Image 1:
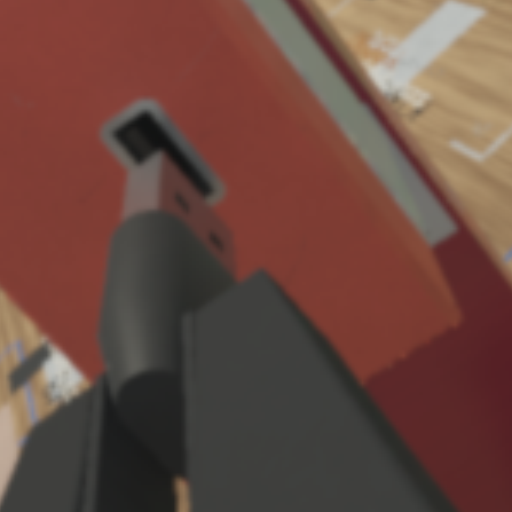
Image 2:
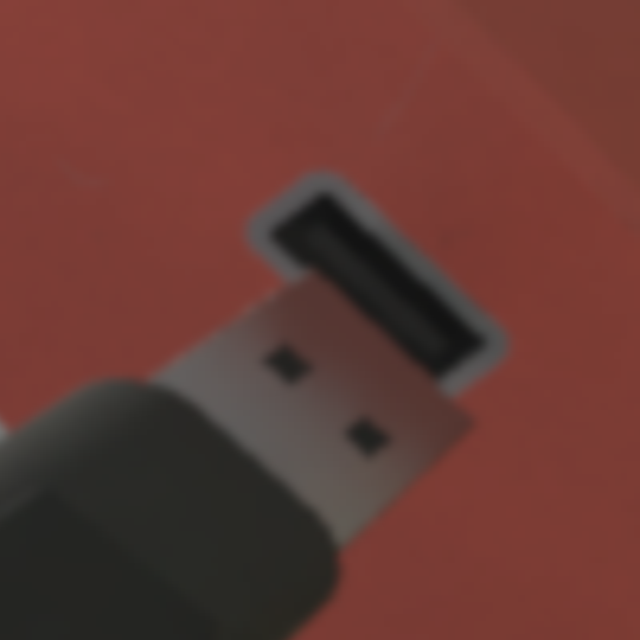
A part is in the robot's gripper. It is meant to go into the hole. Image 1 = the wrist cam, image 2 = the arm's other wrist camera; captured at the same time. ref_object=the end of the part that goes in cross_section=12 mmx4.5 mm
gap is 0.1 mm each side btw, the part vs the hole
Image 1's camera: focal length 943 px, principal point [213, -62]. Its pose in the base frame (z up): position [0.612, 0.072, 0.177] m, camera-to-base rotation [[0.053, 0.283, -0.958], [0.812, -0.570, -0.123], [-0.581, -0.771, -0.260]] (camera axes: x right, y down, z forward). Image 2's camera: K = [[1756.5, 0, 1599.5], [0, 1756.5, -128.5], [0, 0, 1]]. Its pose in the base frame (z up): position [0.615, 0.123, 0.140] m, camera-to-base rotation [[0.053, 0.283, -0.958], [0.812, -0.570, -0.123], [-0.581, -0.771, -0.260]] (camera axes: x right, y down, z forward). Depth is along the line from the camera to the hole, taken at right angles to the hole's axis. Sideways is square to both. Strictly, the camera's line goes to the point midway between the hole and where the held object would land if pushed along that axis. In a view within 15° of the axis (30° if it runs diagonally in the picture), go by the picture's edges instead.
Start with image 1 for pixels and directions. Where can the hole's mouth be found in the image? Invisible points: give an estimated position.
[163, 162]

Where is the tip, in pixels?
[180, 204]

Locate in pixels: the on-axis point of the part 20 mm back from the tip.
[179, 334]

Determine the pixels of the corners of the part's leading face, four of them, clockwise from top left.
[125, 174], [161, 148], [234, 233], [199, 257]

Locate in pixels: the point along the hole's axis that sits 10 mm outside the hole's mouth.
[164, 216]

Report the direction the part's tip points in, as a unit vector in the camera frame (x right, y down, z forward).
[-0.03, -0.25, 0.97]

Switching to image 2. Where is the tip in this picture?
[369, 367]

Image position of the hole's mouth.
[379, 289]

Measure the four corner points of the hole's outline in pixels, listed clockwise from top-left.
[264, 234], [326, 187], [492, 343], [431, 388]

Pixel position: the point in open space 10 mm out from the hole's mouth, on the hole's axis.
[258, 390]

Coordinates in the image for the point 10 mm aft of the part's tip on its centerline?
[235, 474]

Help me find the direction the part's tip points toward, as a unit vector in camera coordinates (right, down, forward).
[-0.03, -0.25, 0.97]

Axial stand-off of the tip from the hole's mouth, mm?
4 mm

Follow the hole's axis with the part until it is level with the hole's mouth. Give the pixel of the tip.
[418, 324]

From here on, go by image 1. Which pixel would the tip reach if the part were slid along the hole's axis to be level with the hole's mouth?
[180, 180]

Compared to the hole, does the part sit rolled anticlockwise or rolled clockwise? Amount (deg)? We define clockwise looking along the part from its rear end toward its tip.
2 degrees anticlockwise

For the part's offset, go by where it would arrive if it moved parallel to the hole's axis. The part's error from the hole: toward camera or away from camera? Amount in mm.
Away from camera, 2 mm.

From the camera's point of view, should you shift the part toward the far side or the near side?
The near side

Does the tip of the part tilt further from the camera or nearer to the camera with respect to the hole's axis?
further

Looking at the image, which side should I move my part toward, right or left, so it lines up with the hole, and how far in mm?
Left, 2 mm

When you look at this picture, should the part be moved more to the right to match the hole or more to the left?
left

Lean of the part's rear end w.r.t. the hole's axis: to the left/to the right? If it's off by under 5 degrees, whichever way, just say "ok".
ok
